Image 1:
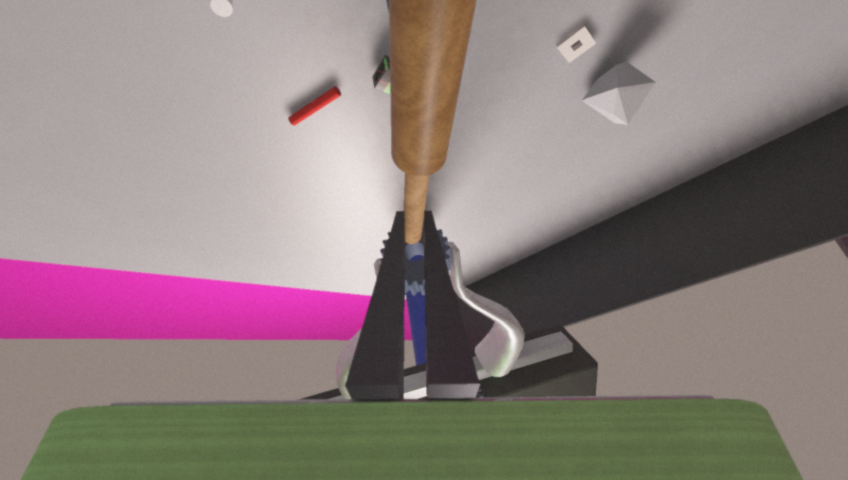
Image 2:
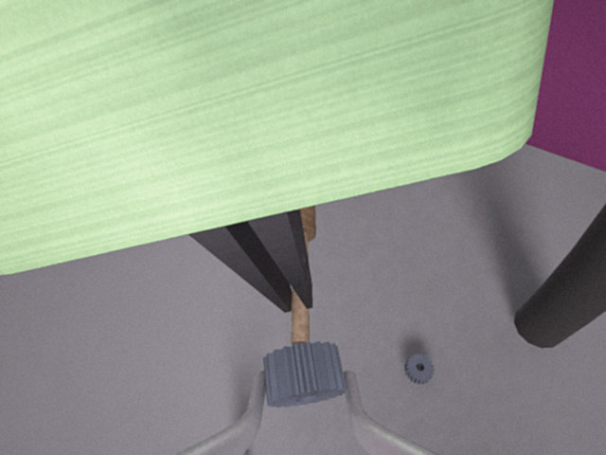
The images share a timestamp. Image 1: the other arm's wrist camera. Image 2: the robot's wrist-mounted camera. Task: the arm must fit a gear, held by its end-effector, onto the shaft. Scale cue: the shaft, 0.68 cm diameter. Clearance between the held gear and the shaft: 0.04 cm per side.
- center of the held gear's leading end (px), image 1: (414, 251)
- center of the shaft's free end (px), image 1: (411, 235)
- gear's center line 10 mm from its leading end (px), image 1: (417, 260)
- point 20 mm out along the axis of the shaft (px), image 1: (409, 256)
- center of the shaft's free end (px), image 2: (300, 343)
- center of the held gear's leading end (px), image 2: (300, 353)
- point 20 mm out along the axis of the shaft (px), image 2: (300, 404)
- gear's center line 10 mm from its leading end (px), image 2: (305, 384)
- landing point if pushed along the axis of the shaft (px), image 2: (300, 340)
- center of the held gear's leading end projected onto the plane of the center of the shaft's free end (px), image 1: (415, 246)

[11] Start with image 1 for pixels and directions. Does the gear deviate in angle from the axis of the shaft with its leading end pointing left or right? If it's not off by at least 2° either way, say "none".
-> left

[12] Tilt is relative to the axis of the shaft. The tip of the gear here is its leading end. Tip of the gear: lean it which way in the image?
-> Right

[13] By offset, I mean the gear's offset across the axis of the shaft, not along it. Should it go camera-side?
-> No.

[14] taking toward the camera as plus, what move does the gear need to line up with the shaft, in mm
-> -4.1 mm

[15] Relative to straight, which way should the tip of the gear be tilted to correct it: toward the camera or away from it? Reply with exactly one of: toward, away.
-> away
